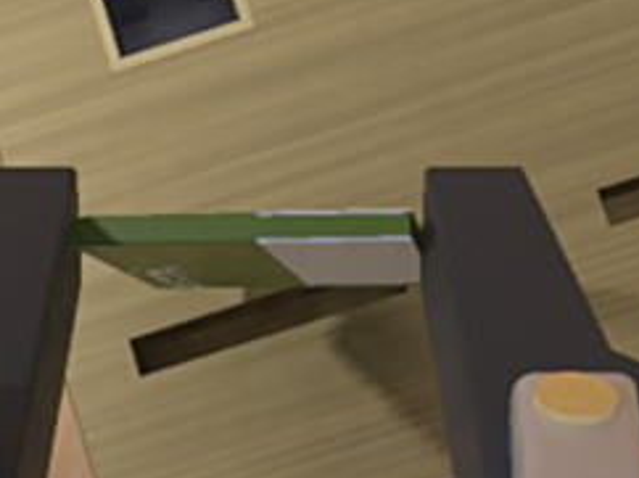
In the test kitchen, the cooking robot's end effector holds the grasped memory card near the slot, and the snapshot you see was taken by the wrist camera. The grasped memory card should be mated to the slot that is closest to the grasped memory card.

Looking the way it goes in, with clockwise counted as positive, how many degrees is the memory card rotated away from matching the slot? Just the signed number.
+17
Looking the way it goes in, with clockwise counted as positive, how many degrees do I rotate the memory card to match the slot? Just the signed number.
-17
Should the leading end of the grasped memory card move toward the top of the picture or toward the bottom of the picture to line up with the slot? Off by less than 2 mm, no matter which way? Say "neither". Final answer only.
down
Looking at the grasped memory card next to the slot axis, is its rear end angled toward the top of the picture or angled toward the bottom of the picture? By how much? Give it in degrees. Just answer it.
0°
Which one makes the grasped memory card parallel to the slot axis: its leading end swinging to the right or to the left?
left
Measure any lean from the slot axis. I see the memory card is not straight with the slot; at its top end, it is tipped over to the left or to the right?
It is tipped to the left.
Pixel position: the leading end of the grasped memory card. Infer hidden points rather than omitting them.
(294,275)
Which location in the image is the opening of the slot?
(267,315)
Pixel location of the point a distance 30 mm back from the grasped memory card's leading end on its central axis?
(242,231)
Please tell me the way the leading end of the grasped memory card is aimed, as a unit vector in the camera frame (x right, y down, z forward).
[0.14, 0.15, 0.98]
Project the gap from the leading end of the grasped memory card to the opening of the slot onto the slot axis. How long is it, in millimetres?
Hard to tell from nearly end-on: about 0 to 16 mm. A side view would help.
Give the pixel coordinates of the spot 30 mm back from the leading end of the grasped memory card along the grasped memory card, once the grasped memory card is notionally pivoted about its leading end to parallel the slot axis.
(280,229)
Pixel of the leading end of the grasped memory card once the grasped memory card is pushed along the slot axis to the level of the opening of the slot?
(297,286)
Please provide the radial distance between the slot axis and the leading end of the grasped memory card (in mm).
3.8 mm
